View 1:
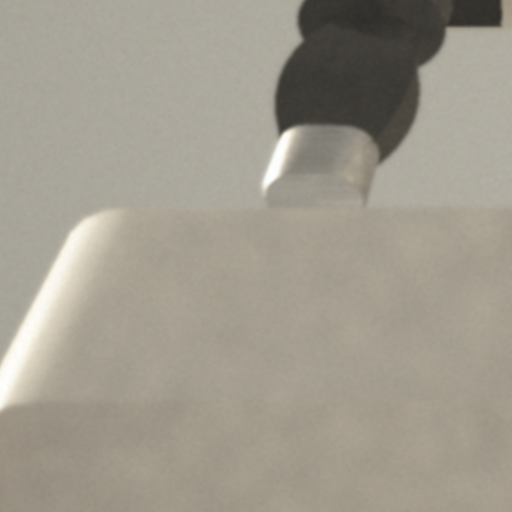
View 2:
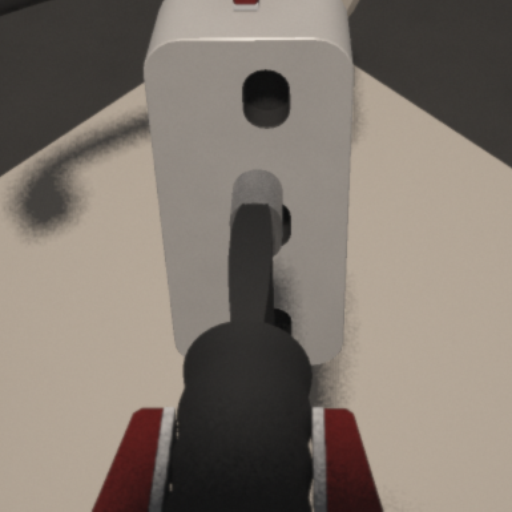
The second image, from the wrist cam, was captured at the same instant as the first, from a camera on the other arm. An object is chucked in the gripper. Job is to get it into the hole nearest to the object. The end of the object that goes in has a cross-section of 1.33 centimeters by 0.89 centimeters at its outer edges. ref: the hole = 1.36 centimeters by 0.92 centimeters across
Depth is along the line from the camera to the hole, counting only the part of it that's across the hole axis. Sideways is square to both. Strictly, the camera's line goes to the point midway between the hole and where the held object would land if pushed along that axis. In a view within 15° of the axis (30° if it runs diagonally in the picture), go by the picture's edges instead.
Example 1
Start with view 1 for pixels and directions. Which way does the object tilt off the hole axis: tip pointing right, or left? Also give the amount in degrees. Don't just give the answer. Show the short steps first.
Tip at (313, 199)
30 mm back along its center line: (358, 66)
If it were straight, that would be at (353, 67)
The difference has a component of 4.5 px right
At about 6.91 px/mm, that's 4.5 / 6.91 = 0.7 mm
Its rear end leans asin(0.7 / 30) = 1° that way, so its tip points left
Answer: 1 degree left
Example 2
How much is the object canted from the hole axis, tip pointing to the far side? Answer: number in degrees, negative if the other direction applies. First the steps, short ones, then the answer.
Tip at (313, 199)
30 mm back along its center line: (358, 66)
If it were straight, that would be at (353, 67)
The difference has a component of 2.3 px to the near side
At about 5.51 px/mm, that's 2.3 / 5.51 = 0.4 mm
Its rear end leans asin(0.4 / 30) = 1° that way, so its tip points to the far side
Answer: 1
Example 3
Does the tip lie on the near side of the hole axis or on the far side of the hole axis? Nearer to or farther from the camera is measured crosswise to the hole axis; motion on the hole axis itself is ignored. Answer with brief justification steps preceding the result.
View 1: tip at (313, 199), hole at (236, 379)
View 2: tip at (258, 197), hole at (266, 99)
Let g be the gap along the axis, d the offset away from view 1's camera, and s the offset to the right in view 1
s ≈ 2.3 mm
In view 1 it looks 23.6 mm out along the axis: 0.77 g - 0.64 d + 0.01 s = 23.6
In view 2 it looks -0.6 mm across the axis (right is positive): 0.91 d + 0.41 s = -0.6
Solving: g = 29.2 mm, d = -1.7 mm
Answer: near side
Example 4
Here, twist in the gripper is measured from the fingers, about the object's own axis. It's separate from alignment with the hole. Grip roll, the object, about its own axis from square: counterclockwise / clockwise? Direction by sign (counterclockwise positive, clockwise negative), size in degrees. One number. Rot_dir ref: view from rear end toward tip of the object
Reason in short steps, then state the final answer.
Across its tip, its midline runs from (265, 198) to (362, 200)
Square in the fingers, that would run from (265, 198) to (362, 200)
So it's rolled about 0°
Answer: 0
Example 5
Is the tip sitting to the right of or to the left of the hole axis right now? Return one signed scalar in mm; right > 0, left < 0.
2.3
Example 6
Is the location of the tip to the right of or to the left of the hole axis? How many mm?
2.3 mm right
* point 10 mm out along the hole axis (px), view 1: (258, 312)
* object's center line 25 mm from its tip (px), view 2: (252, 296)
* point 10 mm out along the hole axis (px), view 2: (264, 126)
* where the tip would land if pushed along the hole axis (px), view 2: (262, 111)
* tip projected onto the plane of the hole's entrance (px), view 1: (261, 374)
